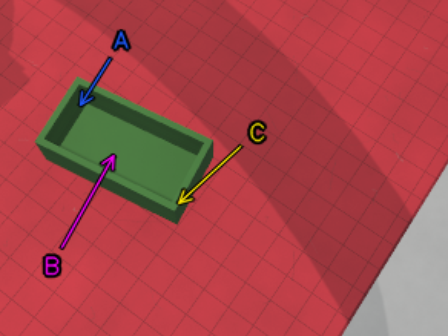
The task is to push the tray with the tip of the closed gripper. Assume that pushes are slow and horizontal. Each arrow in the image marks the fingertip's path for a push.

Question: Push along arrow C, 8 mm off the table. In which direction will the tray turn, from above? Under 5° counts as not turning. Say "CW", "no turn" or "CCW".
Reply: CW
